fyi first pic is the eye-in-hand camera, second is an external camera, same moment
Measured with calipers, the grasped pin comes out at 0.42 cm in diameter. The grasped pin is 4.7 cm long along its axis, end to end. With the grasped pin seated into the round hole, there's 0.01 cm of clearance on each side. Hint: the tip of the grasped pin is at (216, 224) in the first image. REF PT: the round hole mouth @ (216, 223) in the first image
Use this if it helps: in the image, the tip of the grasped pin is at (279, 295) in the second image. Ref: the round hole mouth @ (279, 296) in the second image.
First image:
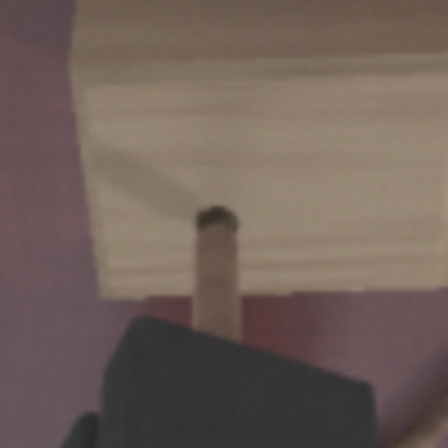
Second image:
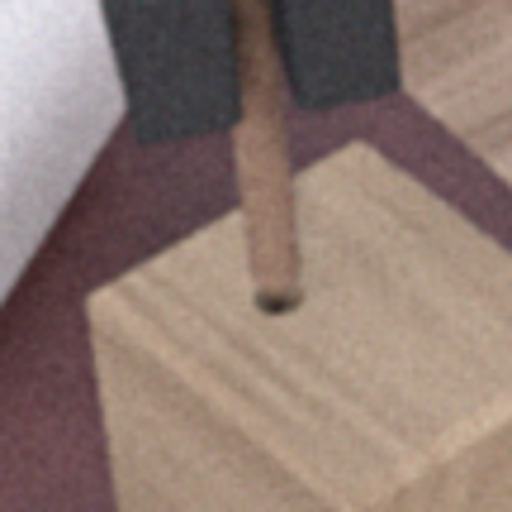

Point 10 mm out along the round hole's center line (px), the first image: (216, 294)
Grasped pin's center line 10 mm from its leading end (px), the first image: (216, 295)
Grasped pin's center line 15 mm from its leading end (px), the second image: (261, 154)
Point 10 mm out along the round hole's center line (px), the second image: (267, 203)
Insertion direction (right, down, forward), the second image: [0.05, 0.83, 0.56]
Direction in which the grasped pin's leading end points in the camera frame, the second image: [0.05, 0.83, 0.56]
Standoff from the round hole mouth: 0.2 mm
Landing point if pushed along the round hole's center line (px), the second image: (279, 296)
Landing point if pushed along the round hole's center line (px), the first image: (216, 223)
